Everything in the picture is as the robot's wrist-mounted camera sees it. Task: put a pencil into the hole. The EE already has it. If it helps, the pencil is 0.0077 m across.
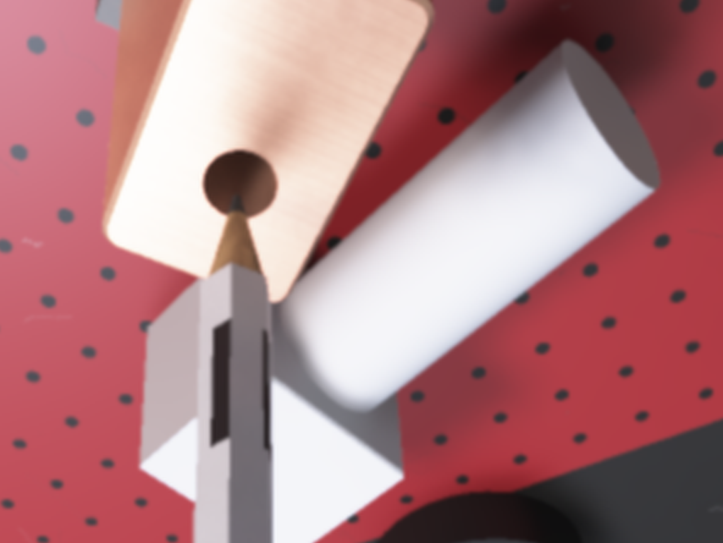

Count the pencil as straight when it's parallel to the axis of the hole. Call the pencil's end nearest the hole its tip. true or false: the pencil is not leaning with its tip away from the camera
true
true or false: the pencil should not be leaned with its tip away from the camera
false
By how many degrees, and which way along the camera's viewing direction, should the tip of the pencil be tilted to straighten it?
2° away from the camera
